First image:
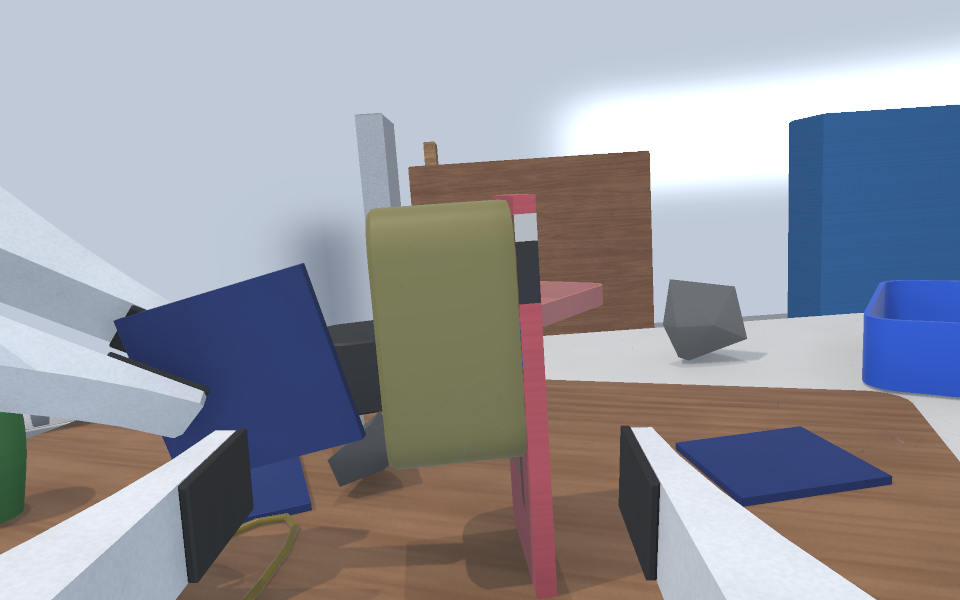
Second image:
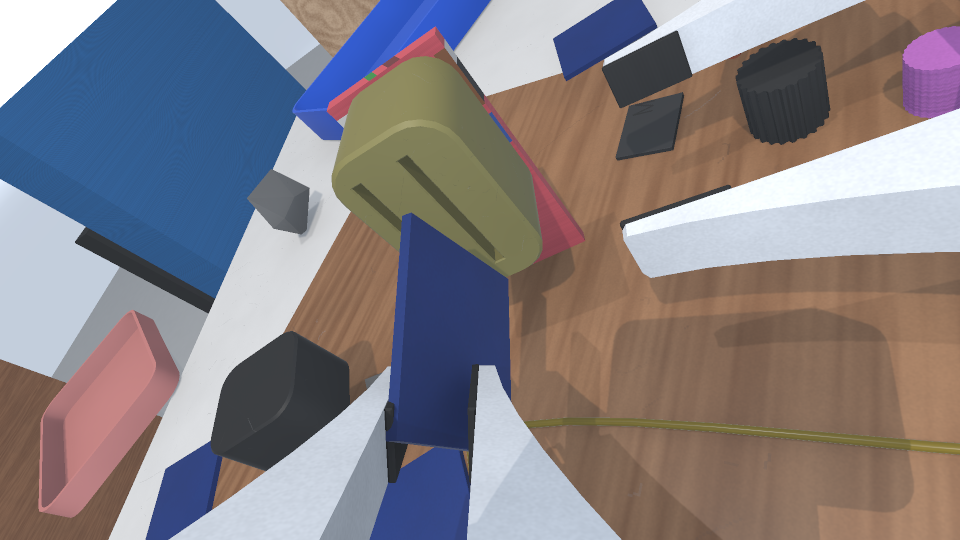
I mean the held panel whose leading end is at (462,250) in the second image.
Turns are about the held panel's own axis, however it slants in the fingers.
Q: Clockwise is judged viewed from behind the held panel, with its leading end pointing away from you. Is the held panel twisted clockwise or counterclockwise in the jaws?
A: Counterclockwise

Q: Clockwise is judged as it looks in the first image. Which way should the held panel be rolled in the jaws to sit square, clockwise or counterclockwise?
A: Counterclockwise

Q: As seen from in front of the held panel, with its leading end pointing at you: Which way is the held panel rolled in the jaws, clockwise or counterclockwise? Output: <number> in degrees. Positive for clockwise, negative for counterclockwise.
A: 30.6

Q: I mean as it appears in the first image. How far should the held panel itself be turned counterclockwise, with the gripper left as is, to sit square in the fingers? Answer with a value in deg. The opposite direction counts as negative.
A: 30.6
